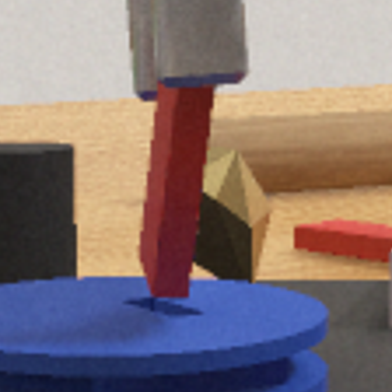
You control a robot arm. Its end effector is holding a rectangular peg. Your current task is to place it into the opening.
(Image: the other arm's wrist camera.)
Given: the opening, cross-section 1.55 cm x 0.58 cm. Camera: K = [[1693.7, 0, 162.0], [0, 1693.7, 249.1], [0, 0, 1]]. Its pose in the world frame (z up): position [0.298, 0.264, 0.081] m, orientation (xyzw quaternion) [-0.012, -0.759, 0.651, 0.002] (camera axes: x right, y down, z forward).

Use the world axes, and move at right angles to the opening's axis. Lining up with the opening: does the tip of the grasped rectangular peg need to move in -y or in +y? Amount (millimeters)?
Unclear from this view: somewhere between 15.0 mm -y and 3.0 mm -y. I'd look again from closer, or from another side.
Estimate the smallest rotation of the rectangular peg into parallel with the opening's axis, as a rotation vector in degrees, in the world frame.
[13, 7, 0]
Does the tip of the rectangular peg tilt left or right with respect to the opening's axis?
left
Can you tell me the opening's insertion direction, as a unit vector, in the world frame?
[0.00, 0.00, -1.00]
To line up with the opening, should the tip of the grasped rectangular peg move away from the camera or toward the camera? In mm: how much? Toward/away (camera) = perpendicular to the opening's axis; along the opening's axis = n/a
Can't tell exactly from this view: probably between 1.0 mm away and 13.0 mm away. A closer look or another angle would help.
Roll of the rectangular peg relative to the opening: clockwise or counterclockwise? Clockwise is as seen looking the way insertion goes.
clockwise
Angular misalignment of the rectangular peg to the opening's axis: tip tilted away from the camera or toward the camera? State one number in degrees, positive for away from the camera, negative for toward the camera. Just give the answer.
+13
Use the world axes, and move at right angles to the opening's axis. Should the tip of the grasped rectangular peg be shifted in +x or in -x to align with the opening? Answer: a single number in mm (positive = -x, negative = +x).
+0.2
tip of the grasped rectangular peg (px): x=162, y=278
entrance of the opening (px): x=163, y=307
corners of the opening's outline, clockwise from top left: x=119, y=301, x=153, y=297, x=208, y=313, x=173, y=317
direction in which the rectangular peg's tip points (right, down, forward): [-0.11, 0.92, 0.37]
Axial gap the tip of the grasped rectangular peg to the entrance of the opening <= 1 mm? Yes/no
no
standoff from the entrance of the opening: 5.1 mm
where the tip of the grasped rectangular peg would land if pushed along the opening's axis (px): x=162, y=313
